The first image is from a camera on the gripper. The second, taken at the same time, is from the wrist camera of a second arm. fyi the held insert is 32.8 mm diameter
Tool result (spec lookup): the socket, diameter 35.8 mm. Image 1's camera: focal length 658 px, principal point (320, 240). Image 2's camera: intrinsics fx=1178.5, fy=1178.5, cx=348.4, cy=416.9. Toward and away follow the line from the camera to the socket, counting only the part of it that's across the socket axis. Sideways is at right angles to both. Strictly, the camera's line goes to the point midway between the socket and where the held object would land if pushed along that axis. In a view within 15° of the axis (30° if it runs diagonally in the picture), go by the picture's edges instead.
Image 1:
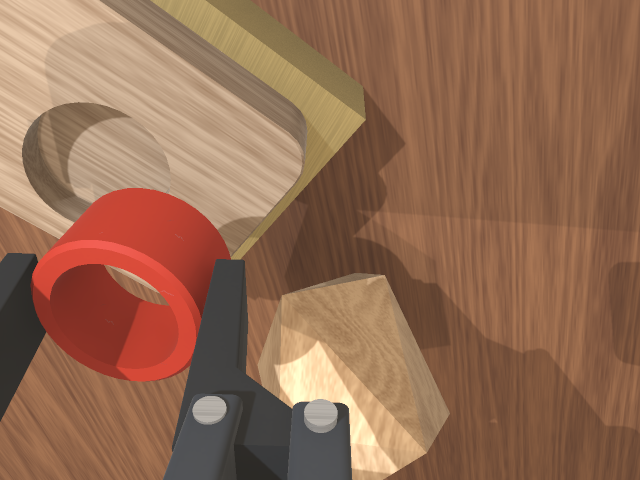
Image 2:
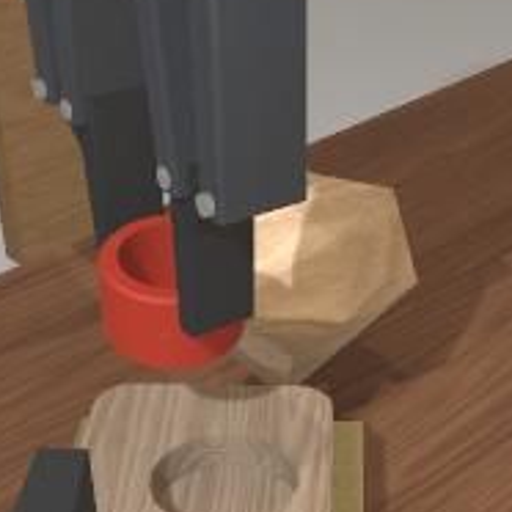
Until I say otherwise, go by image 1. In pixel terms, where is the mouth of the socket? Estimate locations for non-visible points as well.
(97, 170)
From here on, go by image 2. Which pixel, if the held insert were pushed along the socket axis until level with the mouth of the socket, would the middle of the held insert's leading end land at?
(184, 433)
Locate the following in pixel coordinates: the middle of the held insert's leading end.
(174, 321)
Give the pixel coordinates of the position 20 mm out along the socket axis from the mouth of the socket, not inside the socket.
(220, 410)
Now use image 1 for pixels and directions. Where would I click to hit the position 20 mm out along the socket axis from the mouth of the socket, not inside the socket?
(70, 216)
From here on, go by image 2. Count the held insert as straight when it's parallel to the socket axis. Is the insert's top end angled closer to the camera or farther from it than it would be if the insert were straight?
It's angled closer to the camera.
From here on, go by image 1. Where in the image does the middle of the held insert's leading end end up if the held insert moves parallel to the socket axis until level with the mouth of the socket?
(184, 177)
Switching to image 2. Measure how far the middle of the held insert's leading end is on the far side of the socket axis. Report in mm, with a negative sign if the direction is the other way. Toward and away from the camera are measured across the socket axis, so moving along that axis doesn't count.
19
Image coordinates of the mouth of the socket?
(224, 478)
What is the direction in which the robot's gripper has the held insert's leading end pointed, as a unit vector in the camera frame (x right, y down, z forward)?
[-0.07, 0.71, 0.70]
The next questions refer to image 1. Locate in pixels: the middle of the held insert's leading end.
(155, 258)
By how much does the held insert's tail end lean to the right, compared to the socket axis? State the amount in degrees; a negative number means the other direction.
-9
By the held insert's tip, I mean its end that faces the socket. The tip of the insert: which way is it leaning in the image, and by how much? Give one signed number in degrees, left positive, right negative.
-9°
